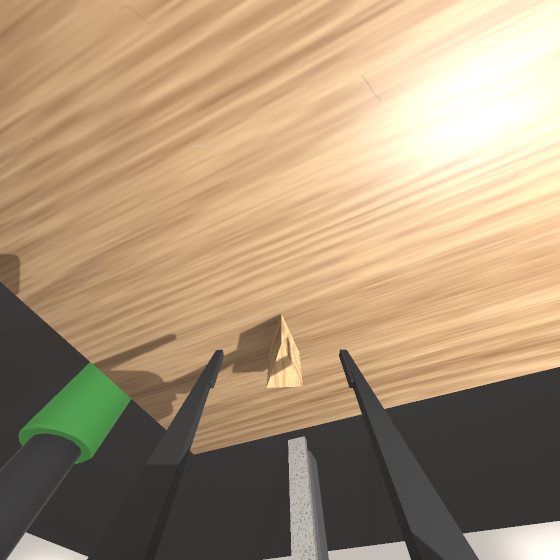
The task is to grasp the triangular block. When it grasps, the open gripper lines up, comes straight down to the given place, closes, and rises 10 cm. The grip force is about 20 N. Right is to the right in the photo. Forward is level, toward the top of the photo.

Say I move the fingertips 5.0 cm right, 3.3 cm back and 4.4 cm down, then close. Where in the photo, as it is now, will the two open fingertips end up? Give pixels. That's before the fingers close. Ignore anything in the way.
(290, 344) and (375, 343)

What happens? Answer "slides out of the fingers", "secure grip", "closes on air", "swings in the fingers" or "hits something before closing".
hits something before closing
